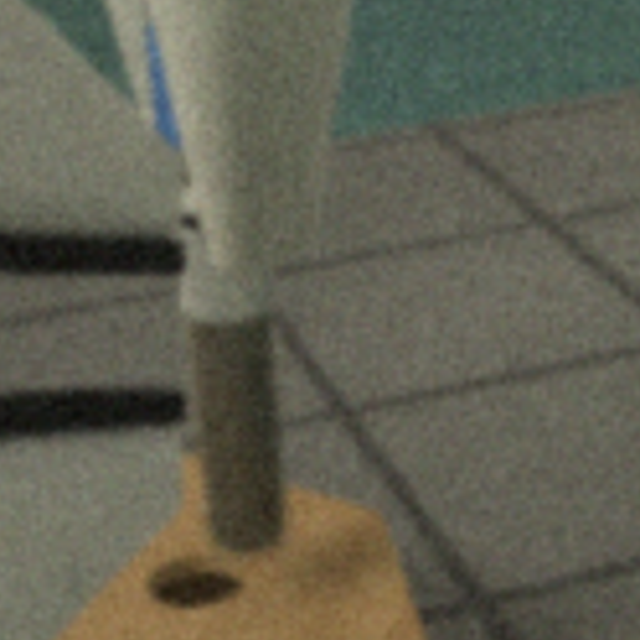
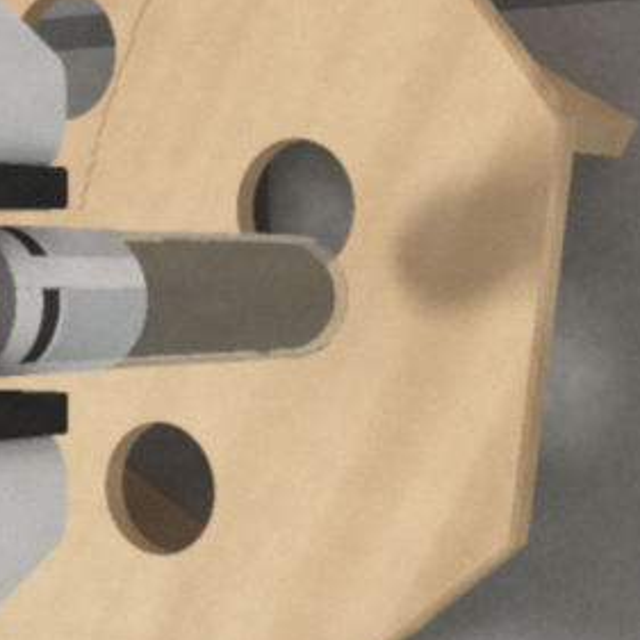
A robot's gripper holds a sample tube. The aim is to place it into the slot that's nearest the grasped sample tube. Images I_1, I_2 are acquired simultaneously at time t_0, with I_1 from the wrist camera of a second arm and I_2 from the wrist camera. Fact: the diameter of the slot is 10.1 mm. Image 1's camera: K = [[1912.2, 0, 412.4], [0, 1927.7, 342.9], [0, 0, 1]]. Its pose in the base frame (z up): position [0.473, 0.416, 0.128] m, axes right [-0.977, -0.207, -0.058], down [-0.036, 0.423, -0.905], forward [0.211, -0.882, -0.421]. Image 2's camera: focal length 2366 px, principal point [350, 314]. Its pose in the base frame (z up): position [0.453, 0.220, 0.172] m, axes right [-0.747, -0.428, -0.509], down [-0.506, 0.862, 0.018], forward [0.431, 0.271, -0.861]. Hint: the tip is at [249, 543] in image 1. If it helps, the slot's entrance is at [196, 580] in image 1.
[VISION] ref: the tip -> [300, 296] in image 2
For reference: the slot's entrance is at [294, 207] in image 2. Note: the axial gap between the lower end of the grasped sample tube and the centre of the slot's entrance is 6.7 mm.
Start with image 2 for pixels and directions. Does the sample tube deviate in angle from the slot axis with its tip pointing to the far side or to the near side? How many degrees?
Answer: far side, 1°
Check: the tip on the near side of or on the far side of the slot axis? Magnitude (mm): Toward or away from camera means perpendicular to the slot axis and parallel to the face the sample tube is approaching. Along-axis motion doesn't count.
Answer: near side, 4.7 mm
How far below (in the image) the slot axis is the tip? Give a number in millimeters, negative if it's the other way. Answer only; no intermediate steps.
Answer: 6.2
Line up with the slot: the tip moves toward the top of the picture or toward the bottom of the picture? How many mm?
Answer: up, 6.2 mm
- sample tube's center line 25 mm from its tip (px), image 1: [228, 303]
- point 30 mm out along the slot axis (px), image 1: [162, 304]
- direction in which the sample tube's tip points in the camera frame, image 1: [0.04, 0.91, 0.41]
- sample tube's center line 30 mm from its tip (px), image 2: [36, 300]
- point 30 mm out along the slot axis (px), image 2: [35, 197]
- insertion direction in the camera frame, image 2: [0.51, -0.02, 0.86]
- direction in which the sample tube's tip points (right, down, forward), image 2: [0.49, -0.01, 0.87]
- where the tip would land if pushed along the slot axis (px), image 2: [349, 295]
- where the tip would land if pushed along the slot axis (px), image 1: [255, 602]
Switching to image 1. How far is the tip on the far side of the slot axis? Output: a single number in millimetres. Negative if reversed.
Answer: -5.5
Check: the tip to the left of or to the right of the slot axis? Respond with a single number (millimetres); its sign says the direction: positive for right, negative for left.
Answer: 5.6
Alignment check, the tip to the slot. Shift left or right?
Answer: left
